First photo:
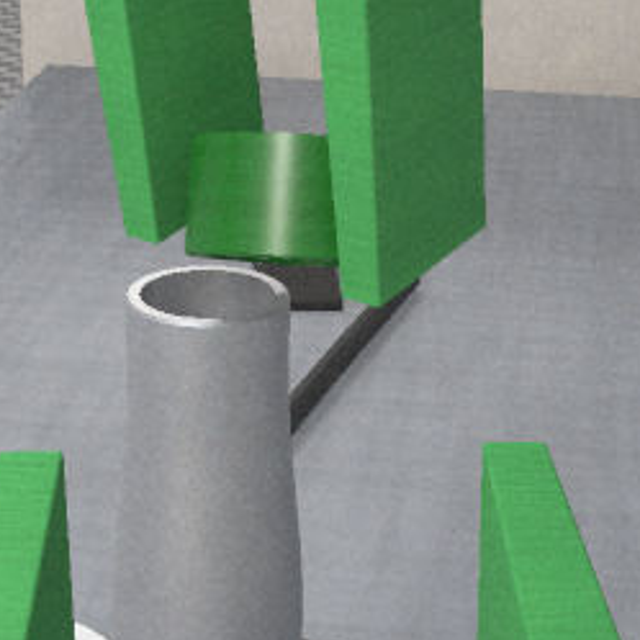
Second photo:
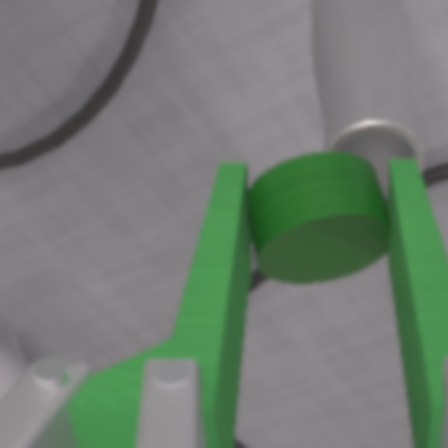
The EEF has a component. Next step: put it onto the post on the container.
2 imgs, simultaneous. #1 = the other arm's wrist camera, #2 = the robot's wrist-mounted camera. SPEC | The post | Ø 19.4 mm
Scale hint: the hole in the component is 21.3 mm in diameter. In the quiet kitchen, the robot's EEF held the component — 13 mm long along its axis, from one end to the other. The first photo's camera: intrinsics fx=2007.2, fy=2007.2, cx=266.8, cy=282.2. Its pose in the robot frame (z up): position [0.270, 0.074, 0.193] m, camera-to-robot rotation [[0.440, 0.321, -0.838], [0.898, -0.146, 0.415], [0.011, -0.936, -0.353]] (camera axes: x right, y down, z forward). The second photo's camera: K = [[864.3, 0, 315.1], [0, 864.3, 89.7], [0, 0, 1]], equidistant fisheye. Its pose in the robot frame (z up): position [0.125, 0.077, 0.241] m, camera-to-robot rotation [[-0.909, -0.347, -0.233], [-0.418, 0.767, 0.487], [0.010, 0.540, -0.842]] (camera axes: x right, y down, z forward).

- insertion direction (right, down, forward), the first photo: [-0.01, 0.94, 0.35]
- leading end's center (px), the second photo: (311, 189)
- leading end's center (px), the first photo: (297, 262)
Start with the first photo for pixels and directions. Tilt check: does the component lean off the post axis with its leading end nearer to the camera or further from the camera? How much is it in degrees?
nearer, 22 degrees
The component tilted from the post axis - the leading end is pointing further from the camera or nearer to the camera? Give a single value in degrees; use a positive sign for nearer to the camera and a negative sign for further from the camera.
22
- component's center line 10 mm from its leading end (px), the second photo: (322, 235)
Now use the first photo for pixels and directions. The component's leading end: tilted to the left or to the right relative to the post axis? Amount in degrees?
left, 3 degrees
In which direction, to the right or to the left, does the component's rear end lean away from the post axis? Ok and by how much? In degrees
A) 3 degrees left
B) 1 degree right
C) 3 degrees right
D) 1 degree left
C
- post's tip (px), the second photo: (374, 163)
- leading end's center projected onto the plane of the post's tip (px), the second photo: (311, 168)
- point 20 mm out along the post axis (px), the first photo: (207, 127)
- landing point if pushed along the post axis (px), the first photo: (296, 315)
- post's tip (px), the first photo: (207, 293)
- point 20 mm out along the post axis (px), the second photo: (382, 232)
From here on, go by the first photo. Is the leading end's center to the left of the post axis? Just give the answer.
no
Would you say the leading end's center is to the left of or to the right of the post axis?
right
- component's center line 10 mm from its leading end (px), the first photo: (302, 173)
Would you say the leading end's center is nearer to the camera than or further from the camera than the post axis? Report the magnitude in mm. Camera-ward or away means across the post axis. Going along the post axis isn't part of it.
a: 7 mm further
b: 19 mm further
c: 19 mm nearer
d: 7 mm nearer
d
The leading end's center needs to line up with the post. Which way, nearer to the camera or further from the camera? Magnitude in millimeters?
further, 7 mm
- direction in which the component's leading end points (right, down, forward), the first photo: [-0.06, 1.00, -0.02]
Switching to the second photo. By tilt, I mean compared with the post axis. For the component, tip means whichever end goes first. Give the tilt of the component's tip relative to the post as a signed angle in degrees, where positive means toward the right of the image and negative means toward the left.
-10°
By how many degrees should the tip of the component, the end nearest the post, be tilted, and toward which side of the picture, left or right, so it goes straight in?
10° to the right
